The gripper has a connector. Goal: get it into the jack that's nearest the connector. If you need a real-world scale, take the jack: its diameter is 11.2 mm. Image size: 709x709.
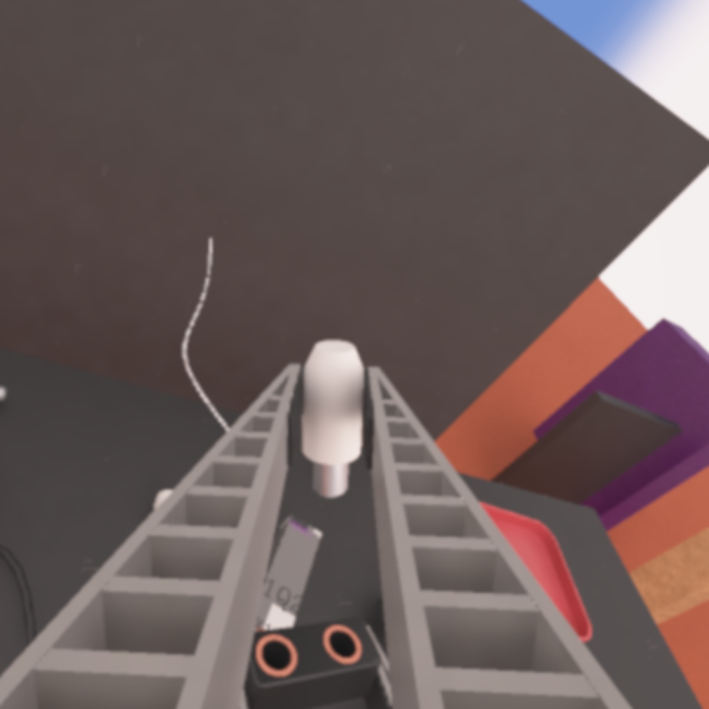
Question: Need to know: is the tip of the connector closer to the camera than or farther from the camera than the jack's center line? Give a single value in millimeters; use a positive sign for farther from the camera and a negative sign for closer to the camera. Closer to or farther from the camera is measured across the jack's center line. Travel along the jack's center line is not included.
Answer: -3.3
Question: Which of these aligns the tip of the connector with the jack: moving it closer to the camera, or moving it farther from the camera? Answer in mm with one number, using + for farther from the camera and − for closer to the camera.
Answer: 3.3
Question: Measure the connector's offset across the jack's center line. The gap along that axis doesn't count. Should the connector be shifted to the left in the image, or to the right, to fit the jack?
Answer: It should be shifted to the right.
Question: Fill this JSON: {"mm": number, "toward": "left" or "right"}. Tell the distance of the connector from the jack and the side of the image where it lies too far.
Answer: {"mm": 2.8, "toward": "left"}
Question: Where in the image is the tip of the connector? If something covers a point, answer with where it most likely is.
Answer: (330,490)
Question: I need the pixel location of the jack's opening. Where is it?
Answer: (276,654)
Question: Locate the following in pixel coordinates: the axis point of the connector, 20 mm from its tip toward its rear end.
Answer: (332,430)
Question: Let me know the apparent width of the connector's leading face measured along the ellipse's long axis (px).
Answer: 24
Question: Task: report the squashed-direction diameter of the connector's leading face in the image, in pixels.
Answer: 14
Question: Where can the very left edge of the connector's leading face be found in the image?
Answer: (318,488)
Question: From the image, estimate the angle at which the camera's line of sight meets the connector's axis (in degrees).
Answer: 56
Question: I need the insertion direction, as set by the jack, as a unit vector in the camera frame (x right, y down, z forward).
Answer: [-0.32, 0.92, 0.21]
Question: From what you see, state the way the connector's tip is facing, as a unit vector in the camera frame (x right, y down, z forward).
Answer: [-0.03, 0.98, 0.22]
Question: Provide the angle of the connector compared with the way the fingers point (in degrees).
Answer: 90
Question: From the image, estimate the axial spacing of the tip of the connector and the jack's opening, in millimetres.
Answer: 68.0
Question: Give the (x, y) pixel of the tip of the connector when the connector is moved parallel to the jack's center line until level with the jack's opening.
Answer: (266,659)
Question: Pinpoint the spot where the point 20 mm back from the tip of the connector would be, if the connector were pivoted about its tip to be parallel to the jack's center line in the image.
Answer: (351,433)
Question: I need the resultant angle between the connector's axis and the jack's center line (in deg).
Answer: 17
